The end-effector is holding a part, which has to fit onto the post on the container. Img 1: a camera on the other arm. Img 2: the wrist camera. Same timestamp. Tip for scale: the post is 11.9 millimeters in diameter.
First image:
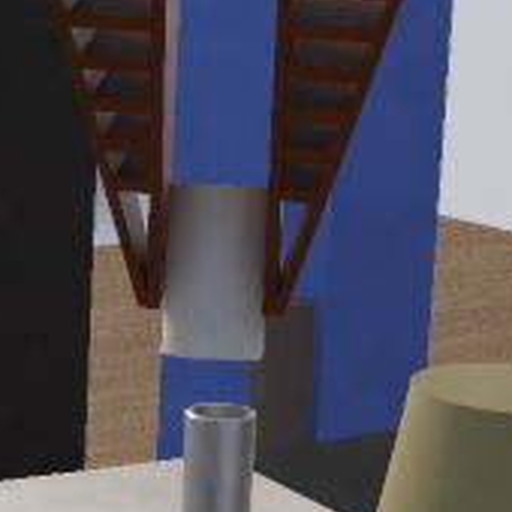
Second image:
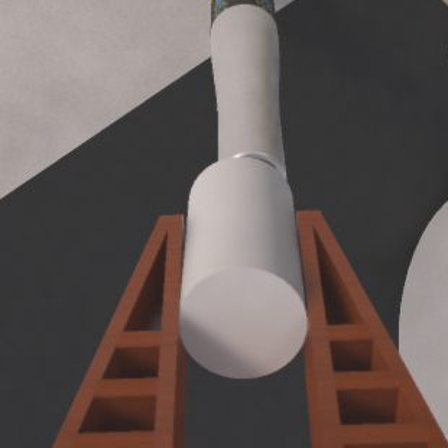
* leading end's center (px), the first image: (211, 356)
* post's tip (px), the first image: (221, 411)
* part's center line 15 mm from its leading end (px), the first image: (215, 266)
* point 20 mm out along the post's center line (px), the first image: (227, 294)
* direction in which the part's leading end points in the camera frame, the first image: [-0.05, 1.00, 0.02]
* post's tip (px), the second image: (252, 180)
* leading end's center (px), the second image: (240, 202)
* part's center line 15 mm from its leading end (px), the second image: (241, 259)
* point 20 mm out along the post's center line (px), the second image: (257, 268)
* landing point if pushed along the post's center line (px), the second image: (239, 167)
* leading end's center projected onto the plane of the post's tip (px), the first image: (209, 406)
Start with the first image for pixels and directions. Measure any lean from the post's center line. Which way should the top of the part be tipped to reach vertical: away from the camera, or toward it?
toward
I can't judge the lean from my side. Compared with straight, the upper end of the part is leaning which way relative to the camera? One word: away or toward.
away
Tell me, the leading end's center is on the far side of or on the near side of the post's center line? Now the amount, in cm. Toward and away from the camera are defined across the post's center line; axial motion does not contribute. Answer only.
0.30 cm to the far side
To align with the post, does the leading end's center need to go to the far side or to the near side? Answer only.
near side
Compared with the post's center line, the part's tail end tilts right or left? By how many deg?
0 degrees
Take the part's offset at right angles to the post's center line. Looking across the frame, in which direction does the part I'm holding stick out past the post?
To the left.
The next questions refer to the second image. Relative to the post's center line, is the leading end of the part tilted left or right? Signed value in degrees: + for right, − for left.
1
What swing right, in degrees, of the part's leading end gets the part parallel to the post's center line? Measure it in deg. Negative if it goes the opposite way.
-1
